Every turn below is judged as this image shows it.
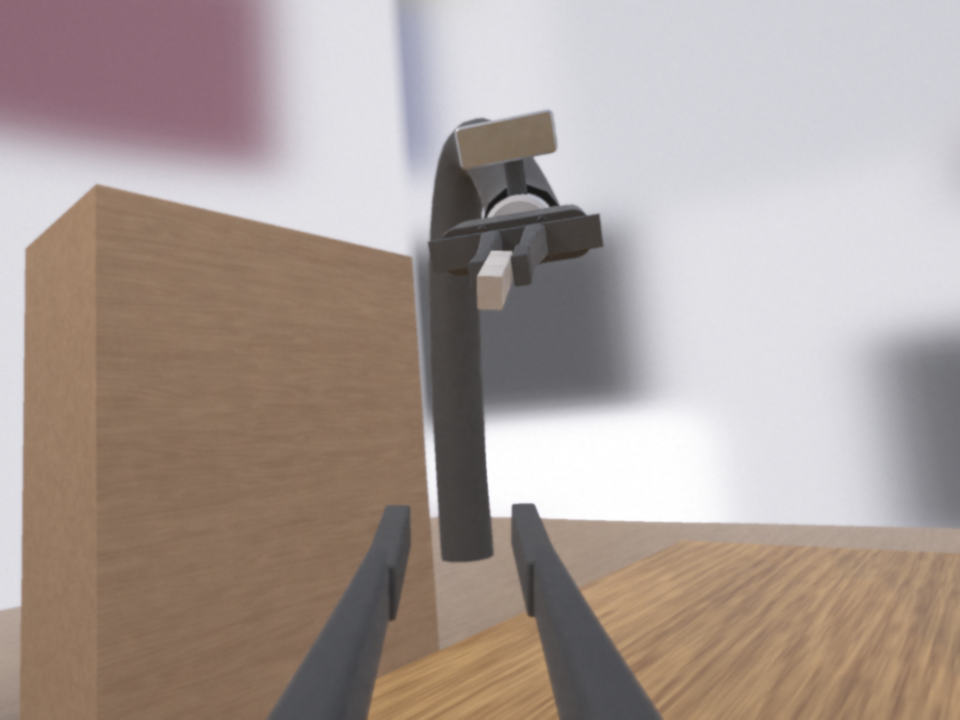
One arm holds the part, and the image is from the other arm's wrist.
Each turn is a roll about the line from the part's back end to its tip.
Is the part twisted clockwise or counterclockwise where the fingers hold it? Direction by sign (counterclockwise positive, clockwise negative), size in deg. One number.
-9

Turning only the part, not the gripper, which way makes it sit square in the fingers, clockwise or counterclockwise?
counterclockwise

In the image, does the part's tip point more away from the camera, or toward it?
toward
